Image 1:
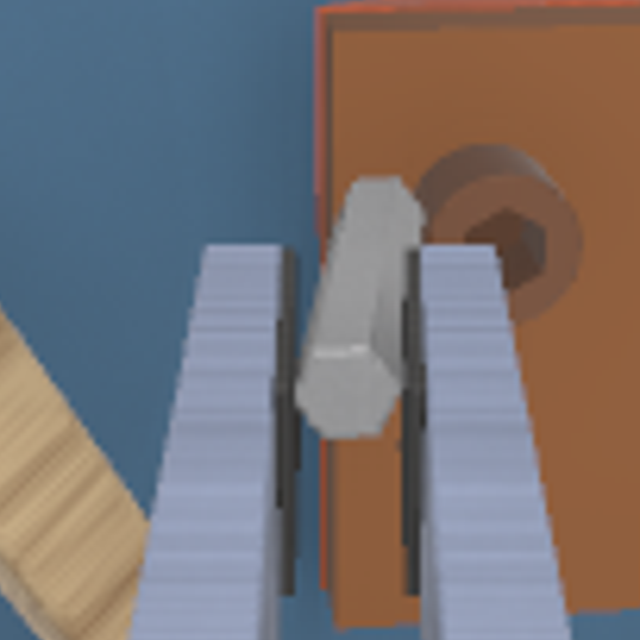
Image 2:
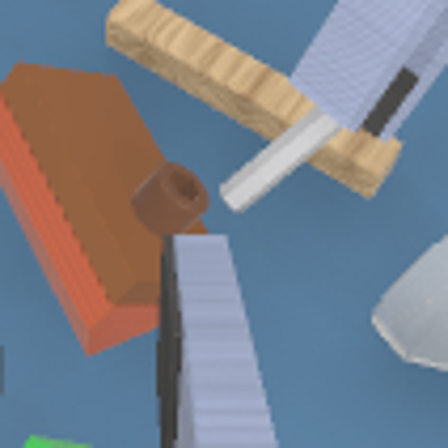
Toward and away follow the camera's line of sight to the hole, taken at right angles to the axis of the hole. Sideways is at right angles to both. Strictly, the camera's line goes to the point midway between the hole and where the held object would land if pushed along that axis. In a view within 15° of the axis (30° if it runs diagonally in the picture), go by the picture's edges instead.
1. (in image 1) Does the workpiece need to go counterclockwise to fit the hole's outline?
Yes

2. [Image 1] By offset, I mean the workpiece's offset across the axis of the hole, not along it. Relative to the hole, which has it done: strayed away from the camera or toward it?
toward

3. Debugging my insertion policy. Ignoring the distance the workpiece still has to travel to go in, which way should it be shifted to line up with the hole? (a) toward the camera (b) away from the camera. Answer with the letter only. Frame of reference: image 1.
b

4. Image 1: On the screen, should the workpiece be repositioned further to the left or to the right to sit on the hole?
It should be repositioned further to the right.

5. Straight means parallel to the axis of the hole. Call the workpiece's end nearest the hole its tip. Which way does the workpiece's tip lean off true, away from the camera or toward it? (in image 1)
Away

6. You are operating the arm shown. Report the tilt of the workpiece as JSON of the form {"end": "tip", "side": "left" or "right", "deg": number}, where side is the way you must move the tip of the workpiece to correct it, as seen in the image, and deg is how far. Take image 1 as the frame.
{"end": "tip", "side": "left", "deg": 10.1}

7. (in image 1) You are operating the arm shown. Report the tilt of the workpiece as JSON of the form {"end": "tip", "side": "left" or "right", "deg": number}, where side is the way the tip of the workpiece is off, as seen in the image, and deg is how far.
{"end": "tip", "side": "right", "deg": 10.1}

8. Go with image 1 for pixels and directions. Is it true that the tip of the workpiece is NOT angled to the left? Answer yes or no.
yes
